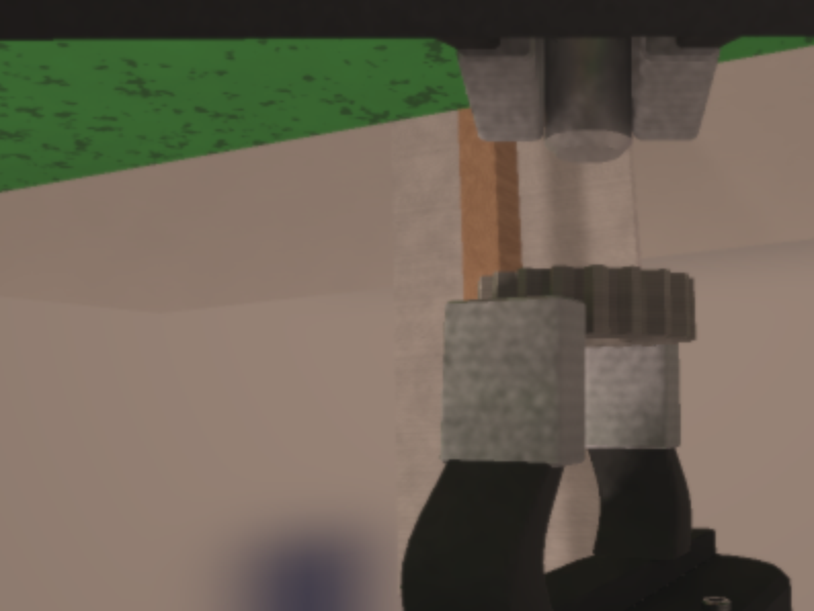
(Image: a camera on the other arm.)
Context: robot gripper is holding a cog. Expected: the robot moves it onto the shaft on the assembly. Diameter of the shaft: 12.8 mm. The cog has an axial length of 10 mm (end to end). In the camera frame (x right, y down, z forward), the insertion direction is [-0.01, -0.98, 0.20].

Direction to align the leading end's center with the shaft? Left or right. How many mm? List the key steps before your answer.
Leading end at (585, 281), shaft at (588, 154)
Gap along the axis ≈ 14.9 mm
Pushed straight on, it lands at (585, 195)
Its miss has a component of 3.6 px left
Scale that way ≈ 6.3 px/mm
Offset = 3.6 / 6.3 = 0.6 mm
So: right, 0.6 mm
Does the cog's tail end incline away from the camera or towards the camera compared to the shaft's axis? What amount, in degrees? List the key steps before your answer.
If it were straight, the cog would be seen about 82° from end-on
It's seen about 82° from end-on
Its tail end leans 82 - 82 = 0°
So: 0°
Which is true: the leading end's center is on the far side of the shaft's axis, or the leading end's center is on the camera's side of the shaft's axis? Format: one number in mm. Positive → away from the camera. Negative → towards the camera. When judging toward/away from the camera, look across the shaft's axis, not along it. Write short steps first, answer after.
Leading end at (585, 281), shaft at (588, 154)
Gap along the axis ≈ 14.9 mm
Pushed straight on, it lands at (585, 195)
Its miss has a component of 40.8 px away from the camera
Scale that way ≈ 1.6 px/mm
Offset = 40.8 / 1.6 = 25.5 mm
So: 25.5
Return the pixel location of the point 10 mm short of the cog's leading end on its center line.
(586, 340)
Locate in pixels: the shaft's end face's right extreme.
(621, 154)
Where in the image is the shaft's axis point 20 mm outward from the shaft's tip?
(589, 292)
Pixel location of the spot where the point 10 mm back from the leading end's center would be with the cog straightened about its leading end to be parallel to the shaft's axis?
(586, 340)
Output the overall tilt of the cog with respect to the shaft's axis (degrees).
0°
